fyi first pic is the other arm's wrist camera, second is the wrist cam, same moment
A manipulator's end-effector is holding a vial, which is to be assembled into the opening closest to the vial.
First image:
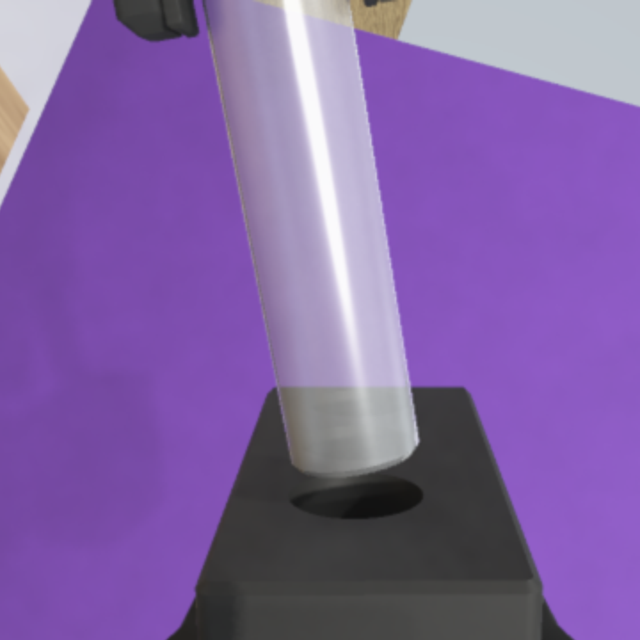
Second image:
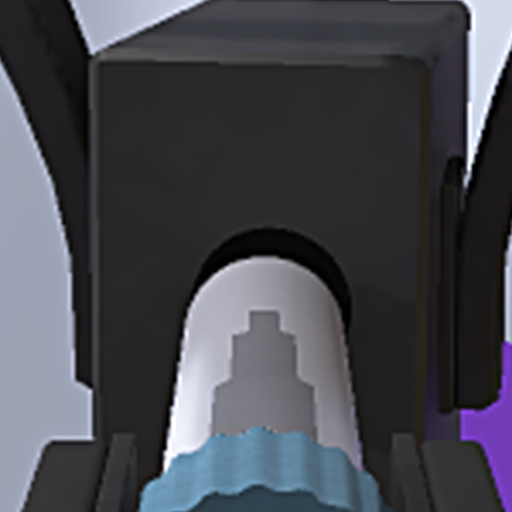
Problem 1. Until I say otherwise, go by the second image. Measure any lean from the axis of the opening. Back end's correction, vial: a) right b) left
b

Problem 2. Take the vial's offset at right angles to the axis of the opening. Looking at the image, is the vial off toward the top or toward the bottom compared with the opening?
It's off toward the bottom of the image.

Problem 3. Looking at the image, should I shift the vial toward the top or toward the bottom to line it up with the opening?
Shift it toward the top of the image.
